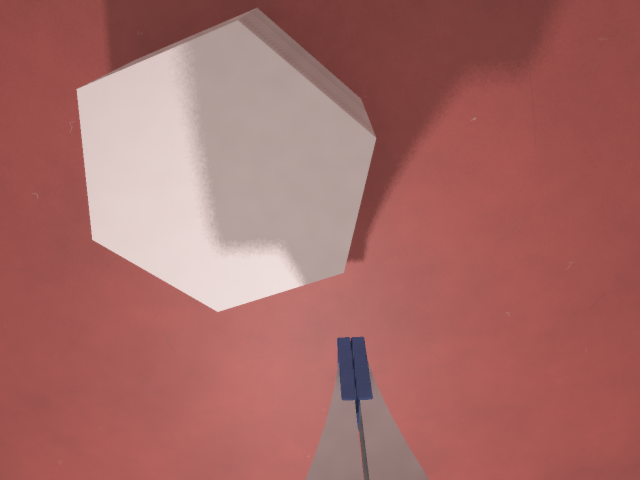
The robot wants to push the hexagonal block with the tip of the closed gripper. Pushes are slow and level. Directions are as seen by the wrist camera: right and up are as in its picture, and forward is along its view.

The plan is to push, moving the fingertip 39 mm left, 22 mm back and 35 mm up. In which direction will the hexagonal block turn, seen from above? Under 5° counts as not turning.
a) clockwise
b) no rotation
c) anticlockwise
a
